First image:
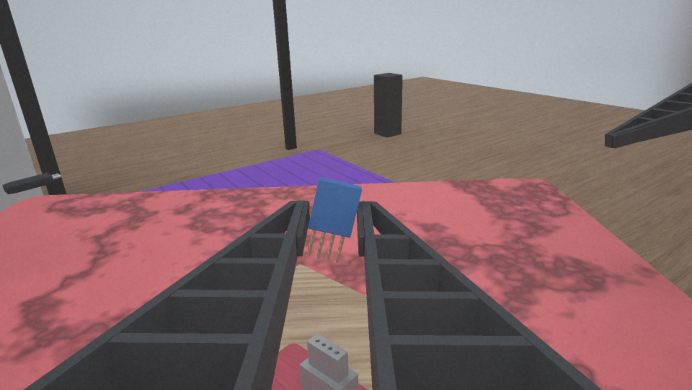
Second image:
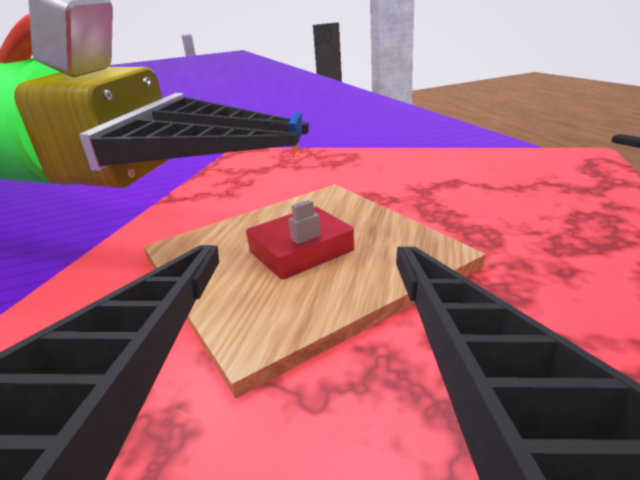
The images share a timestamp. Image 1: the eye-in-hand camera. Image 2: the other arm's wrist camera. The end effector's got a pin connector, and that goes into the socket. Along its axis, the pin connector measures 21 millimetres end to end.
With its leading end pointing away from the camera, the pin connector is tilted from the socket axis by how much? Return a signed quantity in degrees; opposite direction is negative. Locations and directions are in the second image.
+18
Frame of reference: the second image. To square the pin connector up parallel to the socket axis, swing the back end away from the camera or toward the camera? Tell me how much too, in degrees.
18 degrees away
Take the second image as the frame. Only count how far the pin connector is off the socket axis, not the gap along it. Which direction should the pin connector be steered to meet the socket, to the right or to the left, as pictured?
It should be steered to the right.
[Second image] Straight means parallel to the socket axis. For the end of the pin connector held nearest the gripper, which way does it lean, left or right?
right
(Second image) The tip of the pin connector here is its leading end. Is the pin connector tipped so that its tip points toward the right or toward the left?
Its tip points toward the left.
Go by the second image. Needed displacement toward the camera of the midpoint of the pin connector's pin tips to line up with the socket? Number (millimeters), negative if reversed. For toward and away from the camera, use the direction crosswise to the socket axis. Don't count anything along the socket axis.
0.0
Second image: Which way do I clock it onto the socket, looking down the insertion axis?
Clockwise
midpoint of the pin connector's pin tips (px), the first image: (322, 258)
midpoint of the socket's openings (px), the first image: (327, 346)
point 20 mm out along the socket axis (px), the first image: (323, 289)
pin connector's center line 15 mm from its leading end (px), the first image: (335, 204)
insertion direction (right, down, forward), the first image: [0.03, 0.92, 0.40]
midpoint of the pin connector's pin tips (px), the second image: (295, 152)
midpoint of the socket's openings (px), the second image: (302, 203)
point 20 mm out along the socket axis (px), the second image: (298, 170)
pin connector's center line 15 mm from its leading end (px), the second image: (295, 128)
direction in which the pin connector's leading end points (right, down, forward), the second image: [-0.03, 0.69, 0.72]
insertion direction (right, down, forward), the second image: [0.08, 0.87, 0.48]
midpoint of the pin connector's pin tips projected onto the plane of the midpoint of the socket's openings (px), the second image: (301, 203)
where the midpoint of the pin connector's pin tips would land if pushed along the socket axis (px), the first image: (327, 348)
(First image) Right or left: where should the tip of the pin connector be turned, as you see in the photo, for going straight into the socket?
right
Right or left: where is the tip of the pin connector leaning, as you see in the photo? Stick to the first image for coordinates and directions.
left
